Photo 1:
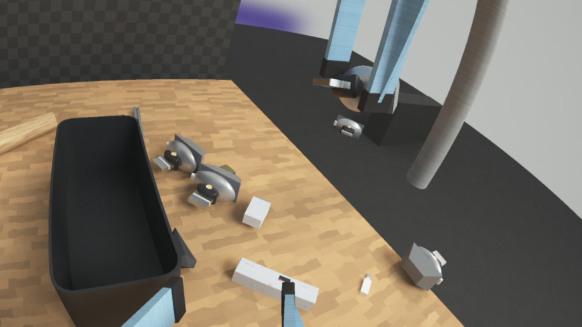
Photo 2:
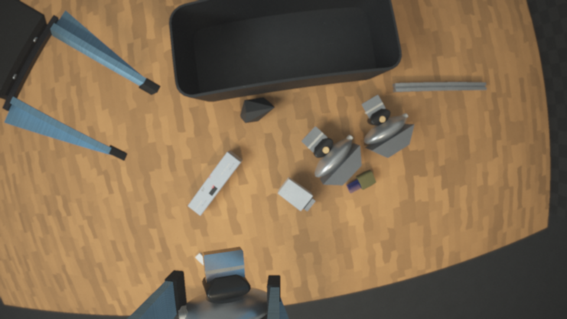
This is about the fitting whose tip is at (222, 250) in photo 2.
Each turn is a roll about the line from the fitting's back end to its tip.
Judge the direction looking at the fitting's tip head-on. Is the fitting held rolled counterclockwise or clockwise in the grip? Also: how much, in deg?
counterclockwise, 24 deg
